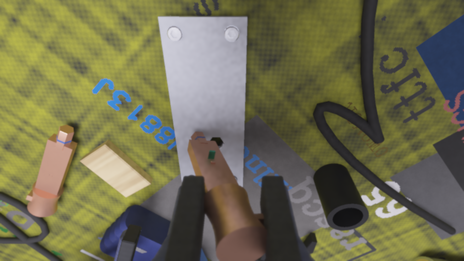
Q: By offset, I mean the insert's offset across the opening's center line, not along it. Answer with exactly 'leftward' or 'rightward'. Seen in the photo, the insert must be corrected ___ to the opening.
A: rightward
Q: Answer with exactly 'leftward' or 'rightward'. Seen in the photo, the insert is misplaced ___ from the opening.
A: leftward
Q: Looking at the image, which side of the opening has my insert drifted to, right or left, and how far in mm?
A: Left, 8.8 mm
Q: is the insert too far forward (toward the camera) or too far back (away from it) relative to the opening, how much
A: too far forward, 3.5 mm
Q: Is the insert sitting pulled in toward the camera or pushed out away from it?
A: Pulled in toward the camera, 3.5 mm.
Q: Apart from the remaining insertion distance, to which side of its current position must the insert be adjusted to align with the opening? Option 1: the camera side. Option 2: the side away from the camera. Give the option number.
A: 2
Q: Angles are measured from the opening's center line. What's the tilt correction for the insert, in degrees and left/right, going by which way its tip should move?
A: 17° right
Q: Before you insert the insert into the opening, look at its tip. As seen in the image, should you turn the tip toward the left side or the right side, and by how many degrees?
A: The right side, 17 degrees
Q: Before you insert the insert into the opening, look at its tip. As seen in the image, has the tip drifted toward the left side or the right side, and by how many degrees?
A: The left side, 17 degrees
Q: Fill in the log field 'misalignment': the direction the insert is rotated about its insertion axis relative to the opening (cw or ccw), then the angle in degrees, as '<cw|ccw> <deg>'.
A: cw 14
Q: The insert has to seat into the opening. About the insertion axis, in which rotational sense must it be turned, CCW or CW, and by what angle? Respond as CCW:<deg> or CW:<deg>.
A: CCW:14
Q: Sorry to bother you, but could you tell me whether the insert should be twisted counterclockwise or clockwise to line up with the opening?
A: Counterclockwise
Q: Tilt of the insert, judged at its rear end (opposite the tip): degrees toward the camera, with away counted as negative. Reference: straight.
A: 11°
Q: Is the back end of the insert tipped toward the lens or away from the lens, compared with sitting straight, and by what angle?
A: Toward the lens, 11°
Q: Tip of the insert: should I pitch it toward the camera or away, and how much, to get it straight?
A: Toward, 11°
